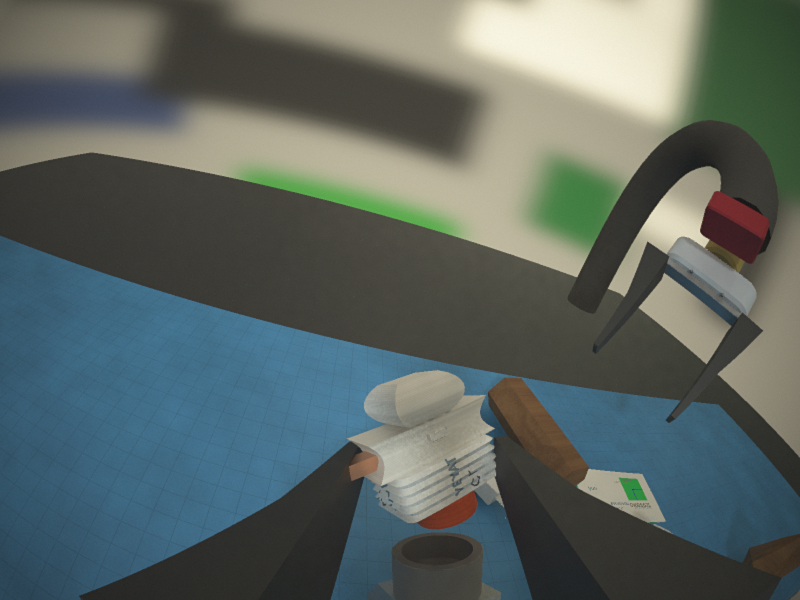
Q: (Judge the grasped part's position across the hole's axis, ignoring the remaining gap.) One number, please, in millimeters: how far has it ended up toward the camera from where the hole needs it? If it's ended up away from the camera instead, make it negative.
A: -4 mm
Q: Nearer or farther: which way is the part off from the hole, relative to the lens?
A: Farther
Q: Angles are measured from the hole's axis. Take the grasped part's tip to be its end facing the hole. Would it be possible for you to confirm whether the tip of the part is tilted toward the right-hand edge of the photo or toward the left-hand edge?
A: It is tilted toward the right-hand edge.
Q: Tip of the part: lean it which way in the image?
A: Left
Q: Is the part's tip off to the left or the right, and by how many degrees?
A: The right, 13.6°
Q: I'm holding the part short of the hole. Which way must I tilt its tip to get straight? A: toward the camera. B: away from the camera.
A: A
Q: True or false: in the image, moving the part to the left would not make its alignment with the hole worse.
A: True
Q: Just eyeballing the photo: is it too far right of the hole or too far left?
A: It's too far right.
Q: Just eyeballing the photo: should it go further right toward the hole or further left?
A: It should go further left.
